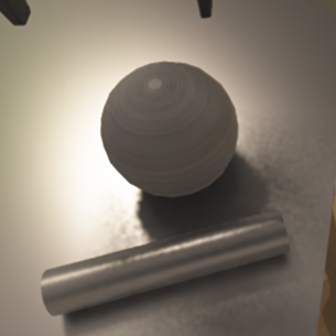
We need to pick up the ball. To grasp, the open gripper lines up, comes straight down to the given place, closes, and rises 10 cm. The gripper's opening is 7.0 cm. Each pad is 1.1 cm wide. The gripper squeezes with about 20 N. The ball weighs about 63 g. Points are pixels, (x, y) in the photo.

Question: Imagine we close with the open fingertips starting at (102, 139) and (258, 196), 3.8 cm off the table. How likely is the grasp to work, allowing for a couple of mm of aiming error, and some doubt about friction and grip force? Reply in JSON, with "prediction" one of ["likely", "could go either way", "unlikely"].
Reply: {"prediction": "unlikely"}
